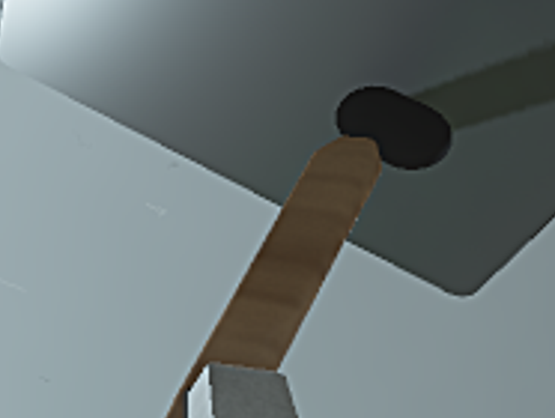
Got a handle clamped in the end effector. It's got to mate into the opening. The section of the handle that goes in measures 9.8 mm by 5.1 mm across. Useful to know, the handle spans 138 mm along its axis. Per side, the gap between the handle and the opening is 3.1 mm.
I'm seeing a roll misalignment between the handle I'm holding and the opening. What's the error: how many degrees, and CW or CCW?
27.8° CCW
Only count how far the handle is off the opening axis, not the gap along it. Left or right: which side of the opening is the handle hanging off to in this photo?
left
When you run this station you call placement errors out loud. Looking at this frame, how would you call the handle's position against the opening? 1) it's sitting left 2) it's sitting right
1
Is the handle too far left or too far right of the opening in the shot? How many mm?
Left, 3.4 mm
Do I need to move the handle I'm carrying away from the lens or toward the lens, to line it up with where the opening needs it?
I need to move it toward the lens.
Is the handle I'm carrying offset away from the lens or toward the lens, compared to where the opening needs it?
It's offset away from the lens.
